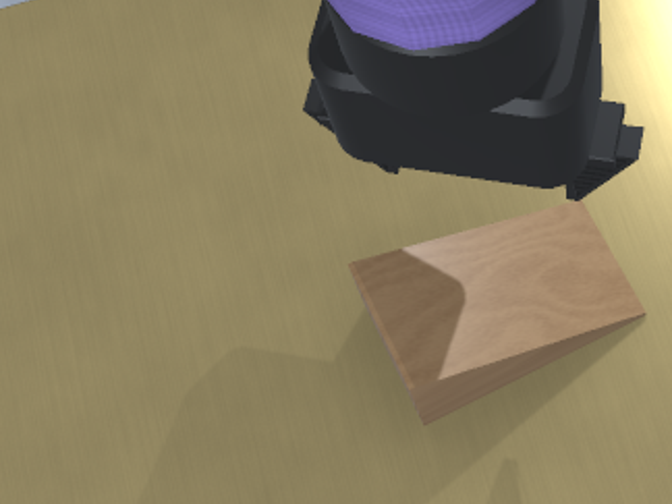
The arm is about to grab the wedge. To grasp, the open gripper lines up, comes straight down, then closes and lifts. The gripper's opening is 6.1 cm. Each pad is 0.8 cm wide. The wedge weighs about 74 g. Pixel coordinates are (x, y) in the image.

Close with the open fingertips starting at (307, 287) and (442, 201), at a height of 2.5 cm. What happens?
The fingers miss it, and close on air.
